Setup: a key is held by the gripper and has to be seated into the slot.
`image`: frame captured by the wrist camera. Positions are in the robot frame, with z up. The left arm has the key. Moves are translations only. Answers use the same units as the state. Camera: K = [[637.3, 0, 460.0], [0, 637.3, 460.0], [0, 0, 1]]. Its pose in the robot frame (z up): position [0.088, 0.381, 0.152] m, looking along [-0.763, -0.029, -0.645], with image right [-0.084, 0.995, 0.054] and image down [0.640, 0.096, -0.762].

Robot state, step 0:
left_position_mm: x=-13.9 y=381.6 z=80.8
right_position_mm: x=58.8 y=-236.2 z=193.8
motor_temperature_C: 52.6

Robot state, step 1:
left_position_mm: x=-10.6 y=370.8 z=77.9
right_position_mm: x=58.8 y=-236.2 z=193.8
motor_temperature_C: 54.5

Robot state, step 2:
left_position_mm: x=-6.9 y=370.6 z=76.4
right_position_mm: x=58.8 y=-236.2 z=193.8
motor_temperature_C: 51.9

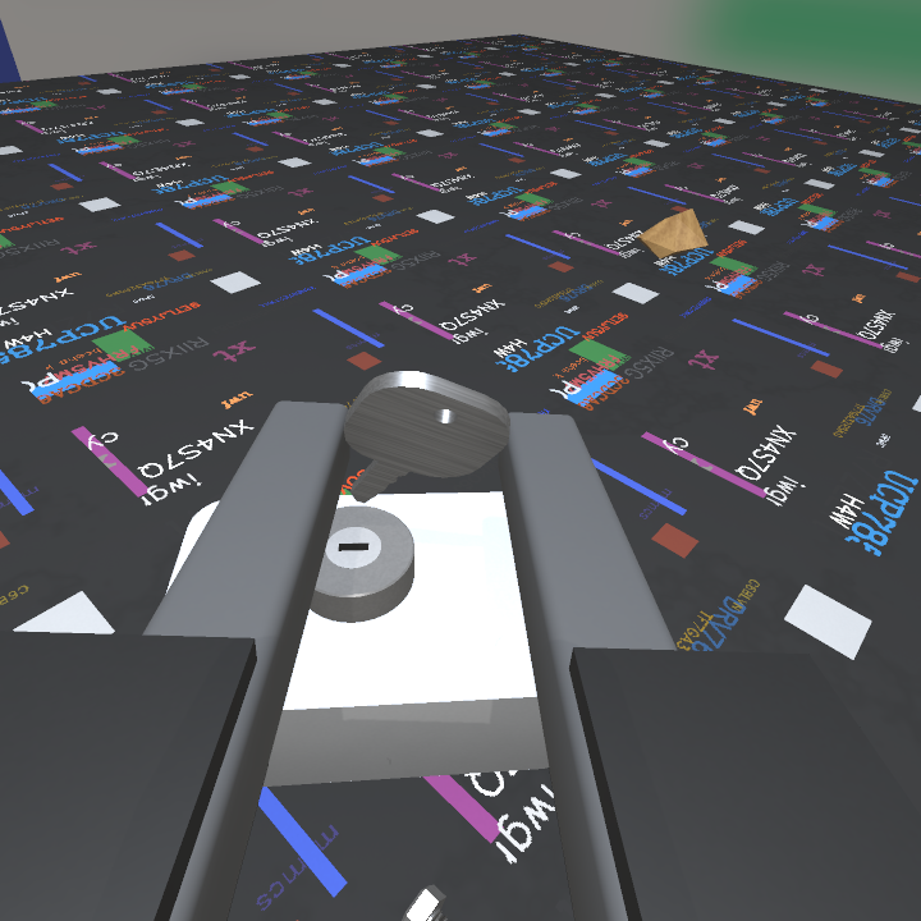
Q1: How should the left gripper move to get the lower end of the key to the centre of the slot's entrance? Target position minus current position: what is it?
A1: x=2.8 y=-1.7 z=-13.0
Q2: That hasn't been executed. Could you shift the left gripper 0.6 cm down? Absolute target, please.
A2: x=-6.9 y=370.6 z=70.4
